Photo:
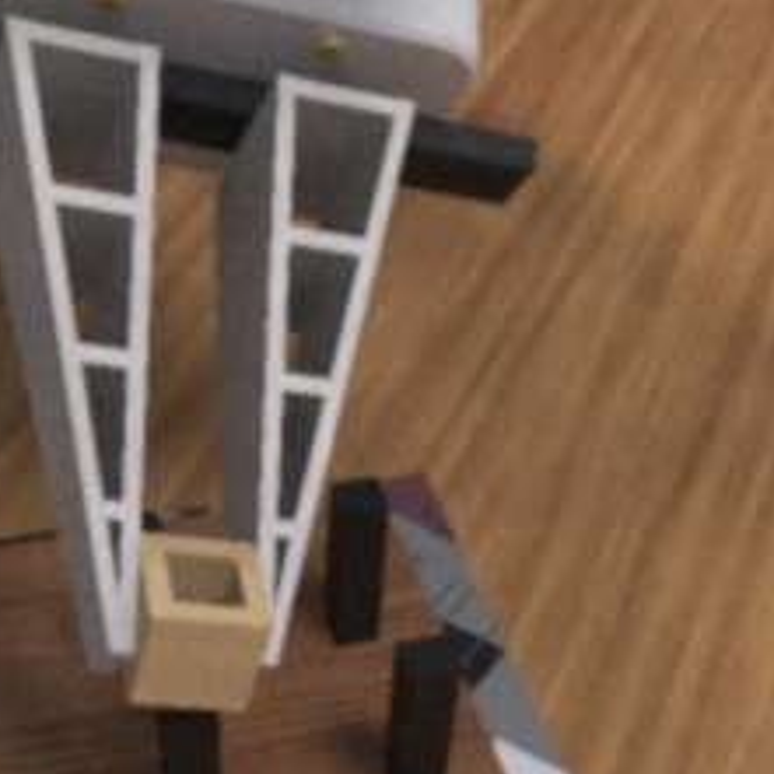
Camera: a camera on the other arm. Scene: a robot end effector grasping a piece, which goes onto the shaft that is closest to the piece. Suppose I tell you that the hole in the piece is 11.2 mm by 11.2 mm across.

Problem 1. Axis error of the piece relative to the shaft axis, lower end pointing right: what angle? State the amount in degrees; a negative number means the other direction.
-15

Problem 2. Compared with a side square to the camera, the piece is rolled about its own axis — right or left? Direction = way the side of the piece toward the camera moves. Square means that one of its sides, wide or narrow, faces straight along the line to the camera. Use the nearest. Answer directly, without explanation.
right
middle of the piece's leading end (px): (180, 666)
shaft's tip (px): (186, 699)
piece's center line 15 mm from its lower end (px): (201, 593)
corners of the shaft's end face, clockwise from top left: (153, 684), (207, 675), (219, 715), (164, 725)
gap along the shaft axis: 8 mm
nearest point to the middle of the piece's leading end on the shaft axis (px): (184, 666)
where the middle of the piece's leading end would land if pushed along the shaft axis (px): (182, 699)
